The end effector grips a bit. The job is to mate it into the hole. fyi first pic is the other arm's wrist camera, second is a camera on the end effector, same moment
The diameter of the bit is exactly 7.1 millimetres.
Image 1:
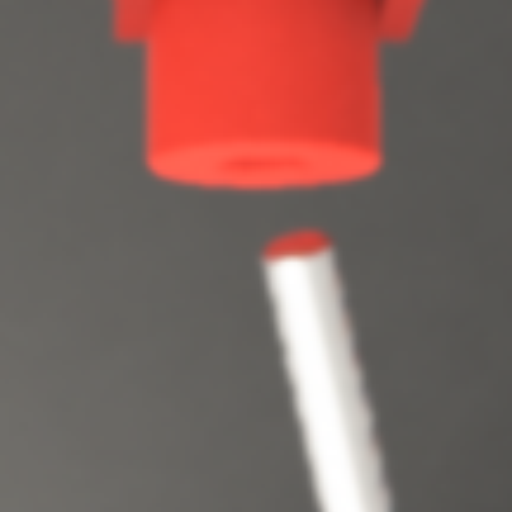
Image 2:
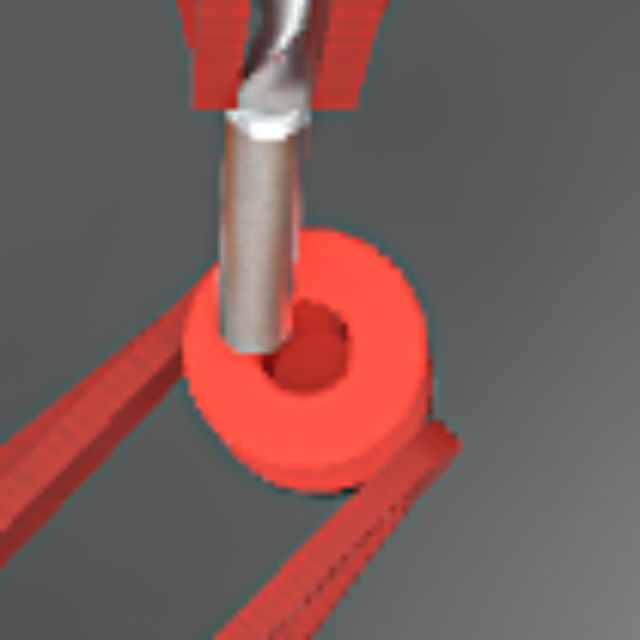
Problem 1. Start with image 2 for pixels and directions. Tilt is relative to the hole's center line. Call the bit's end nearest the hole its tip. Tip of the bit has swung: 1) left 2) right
1
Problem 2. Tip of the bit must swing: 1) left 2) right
2
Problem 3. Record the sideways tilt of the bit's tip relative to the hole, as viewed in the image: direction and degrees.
Left, 8.1°
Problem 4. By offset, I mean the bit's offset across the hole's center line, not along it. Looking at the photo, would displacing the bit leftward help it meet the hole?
No
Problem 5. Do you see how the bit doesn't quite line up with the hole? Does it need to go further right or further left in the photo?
It needs to go further right.
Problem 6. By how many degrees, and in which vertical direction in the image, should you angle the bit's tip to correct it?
26.5° up
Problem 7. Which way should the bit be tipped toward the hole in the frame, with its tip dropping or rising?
rising
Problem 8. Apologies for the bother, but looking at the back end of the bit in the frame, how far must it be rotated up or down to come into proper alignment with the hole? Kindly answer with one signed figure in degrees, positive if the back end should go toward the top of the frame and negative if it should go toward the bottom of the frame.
-26.5°
